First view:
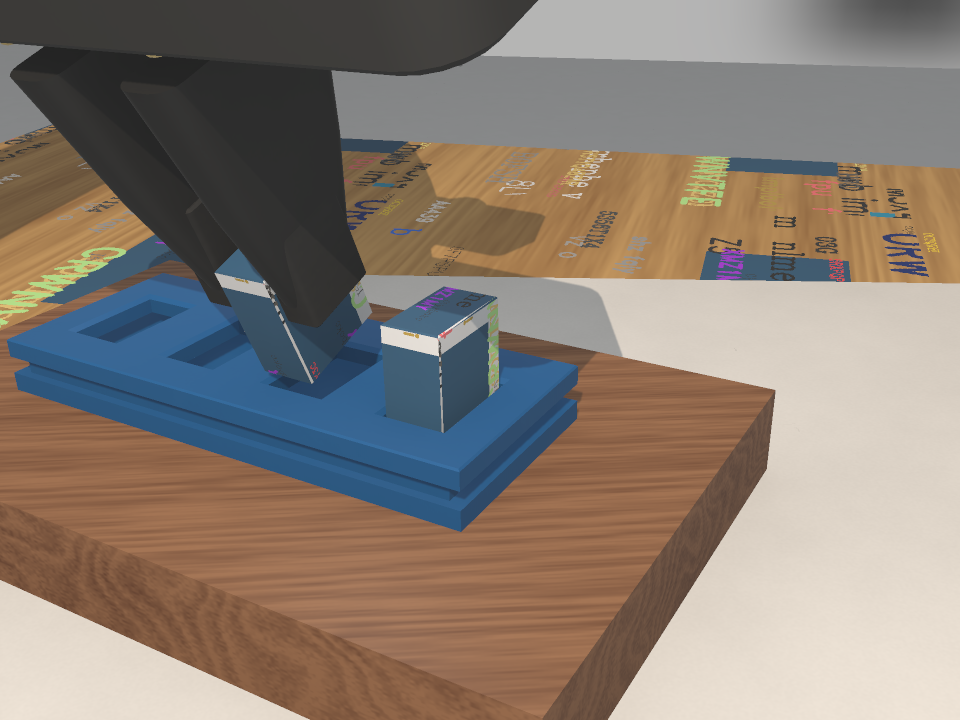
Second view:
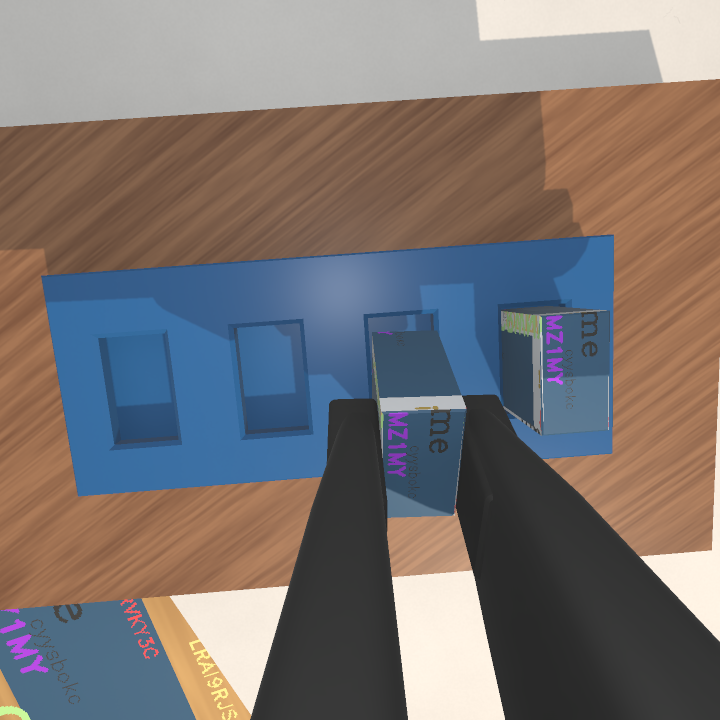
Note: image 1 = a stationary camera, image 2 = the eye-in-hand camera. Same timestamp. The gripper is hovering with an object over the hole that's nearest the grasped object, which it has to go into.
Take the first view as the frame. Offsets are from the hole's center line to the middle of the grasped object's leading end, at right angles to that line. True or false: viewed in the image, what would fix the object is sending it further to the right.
True
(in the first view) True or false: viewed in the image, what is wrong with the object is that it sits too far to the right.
False
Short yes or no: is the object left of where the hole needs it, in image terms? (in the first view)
Yes
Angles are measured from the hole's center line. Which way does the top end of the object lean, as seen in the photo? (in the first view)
Left
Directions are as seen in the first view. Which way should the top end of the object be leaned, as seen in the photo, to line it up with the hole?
Right
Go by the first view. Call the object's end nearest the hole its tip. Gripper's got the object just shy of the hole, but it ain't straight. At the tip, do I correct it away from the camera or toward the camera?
Toward
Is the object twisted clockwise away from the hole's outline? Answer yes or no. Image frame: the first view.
Yes
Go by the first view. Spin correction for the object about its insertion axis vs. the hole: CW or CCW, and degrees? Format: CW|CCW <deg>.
CCW 2
